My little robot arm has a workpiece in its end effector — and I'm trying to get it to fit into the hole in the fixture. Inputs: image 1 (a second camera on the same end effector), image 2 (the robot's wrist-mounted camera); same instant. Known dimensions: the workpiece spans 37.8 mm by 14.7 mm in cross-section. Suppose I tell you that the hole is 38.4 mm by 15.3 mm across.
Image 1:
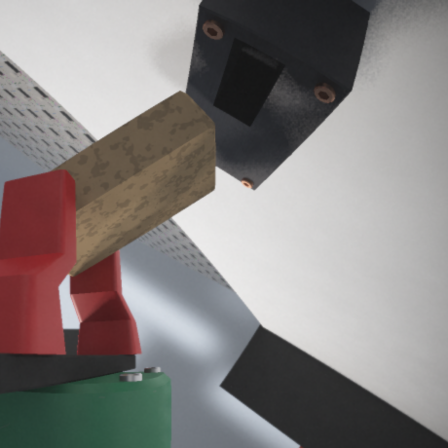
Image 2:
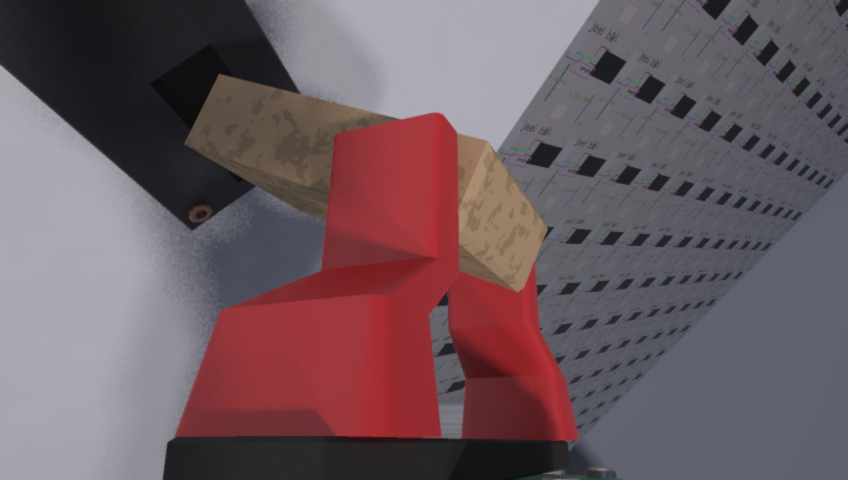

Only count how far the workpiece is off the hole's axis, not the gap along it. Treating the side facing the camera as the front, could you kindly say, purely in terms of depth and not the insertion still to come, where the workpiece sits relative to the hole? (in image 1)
Behind it

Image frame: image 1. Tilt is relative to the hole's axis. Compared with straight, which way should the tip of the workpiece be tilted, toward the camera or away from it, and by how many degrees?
Away from the camera, 6°

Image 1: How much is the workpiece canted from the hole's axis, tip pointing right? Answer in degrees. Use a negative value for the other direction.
26

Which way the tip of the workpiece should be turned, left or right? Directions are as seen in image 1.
It should be turned to the left.

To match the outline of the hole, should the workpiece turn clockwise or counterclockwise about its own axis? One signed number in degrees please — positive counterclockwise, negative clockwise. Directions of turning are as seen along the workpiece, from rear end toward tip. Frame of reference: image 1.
-14
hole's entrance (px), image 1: (244, 87)
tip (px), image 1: (203, 143)
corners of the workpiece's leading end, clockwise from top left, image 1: (186, 93), (214, 123), (215, 184), (195, 158)
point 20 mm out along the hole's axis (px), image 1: (218, 136)
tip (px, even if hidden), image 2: (261, 149)
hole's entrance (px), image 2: (225, 120)
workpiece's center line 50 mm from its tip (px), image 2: (462, 214)
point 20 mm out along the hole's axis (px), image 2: (260, 170)
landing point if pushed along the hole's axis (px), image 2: (222, 95)
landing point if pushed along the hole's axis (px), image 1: (231, 93)
